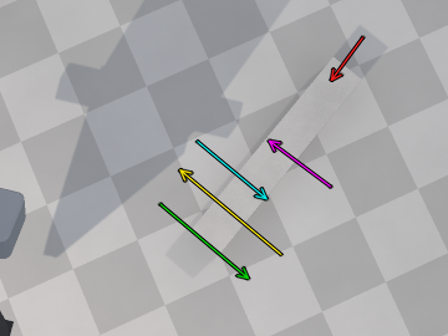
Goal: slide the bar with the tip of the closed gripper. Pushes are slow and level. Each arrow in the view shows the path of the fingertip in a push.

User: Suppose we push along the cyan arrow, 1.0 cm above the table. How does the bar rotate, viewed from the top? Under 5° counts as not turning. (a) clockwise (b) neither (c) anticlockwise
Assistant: c
